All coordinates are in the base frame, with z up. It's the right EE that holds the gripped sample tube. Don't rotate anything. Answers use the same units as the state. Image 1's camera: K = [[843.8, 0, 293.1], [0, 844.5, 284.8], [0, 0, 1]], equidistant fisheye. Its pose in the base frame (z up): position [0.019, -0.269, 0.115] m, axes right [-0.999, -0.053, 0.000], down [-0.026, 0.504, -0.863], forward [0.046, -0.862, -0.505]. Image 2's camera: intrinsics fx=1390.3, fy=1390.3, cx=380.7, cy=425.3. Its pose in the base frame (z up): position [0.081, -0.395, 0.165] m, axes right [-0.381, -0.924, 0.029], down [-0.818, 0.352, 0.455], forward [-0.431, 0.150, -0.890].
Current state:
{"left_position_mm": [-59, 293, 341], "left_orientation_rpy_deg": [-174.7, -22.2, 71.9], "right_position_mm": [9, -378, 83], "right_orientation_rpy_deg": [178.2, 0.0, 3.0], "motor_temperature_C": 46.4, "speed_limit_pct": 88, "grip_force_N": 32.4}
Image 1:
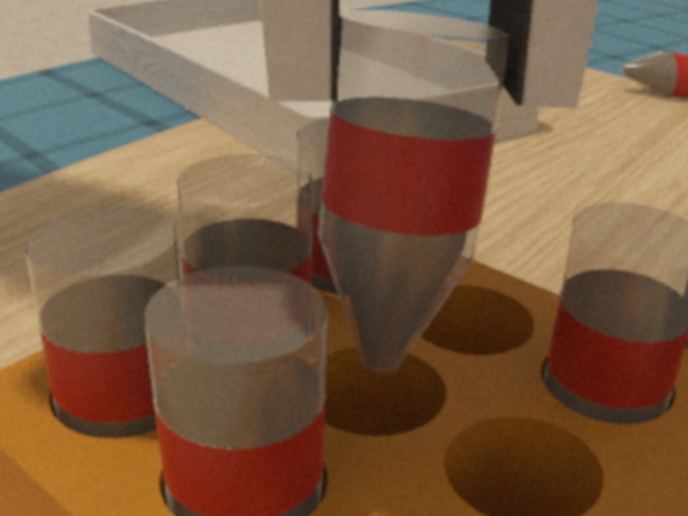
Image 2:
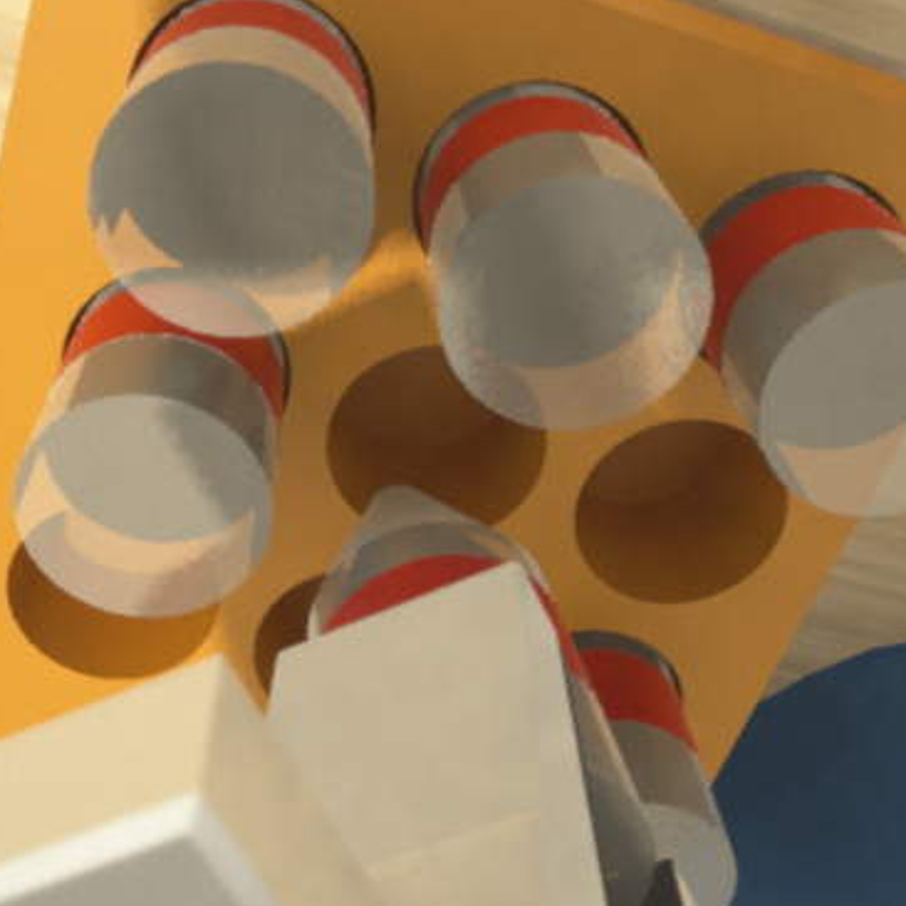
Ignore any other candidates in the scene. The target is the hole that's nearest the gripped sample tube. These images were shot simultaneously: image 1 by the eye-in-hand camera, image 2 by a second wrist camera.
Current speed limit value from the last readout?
88%
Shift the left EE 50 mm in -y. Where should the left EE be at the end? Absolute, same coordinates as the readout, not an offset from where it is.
[-59, 243, 341]
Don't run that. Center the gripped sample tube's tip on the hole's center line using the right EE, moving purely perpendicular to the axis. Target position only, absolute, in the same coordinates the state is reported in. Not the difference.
[10, -383, 83]
